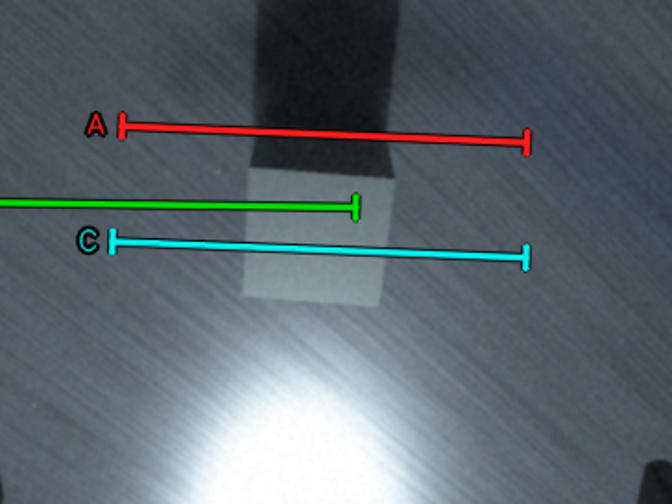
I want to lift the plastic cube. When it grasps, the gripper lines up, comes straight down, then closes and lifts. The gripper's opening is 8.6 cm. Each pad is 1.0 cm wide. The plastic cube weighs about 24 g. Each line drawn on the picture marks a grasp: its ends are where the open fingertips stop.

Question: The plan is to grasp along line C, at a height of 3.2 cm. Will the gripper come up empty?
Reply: Yes.
